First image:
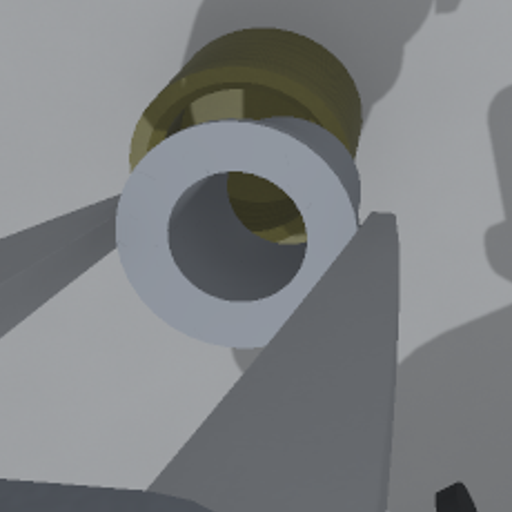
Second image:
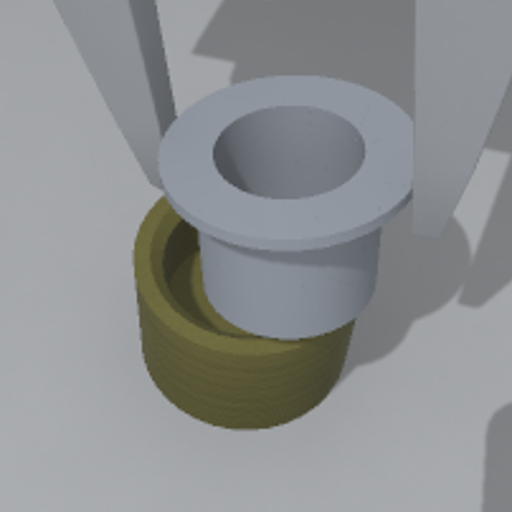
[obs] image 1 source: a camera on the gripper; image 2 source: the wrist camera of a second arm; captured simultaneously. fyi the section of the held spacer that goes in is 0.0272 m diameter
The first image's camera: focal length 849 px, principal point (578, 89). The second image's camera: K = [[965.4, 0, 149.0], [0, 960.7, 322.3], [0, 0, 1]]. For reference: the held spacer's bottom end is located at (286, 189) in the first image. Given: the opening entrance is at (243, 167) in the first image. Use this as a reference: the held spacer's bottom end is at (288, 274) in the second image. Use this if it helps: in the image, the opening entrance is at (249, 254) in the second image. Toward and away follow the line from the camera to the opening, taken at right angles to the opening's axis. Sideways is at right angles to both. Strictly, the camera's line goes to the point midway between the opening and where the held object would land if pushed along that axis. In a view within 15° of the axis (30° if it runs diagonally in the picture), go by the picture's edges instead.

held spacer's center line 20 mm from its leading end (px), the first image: (248, 226)
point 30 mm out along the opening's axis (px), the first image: (201, 248)
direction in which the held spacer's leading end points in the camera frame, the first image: [-0.04, -0.18, 0.98]
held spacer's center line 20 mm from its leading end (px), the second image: (288, 176)
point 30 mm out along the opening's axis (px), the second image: (258, 127)
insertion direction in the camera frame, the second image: [0.05, 0.53, 0.85]
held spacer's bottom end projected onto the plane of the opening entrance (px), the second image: (287, 284)
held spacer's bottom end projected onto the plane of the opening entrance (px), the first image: (288, 182)
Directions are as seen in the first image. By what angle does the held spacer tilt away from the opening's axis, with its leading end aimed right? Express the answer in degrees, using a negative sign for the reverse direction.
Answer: 10
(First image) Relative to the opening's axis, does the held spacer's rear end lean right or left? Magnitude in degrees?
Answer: left, 10°
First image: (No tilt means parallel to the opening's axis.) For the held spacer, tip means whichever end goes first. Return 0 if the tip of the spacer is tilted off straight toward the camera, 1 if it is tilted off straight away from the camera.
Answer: 1
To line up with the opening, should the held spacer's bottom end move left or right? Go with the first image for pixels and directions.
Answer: left
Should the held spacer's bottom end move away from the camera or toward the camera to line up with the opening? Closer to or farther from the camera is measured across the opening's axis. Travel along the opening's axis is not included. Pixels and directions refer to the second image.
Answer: away
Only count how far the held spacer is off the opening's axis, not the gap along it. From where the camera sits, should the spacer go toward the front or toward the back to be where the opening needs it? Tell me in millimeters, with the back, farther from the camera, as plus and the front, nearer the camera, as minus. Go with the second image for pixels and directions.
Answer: +5 mm
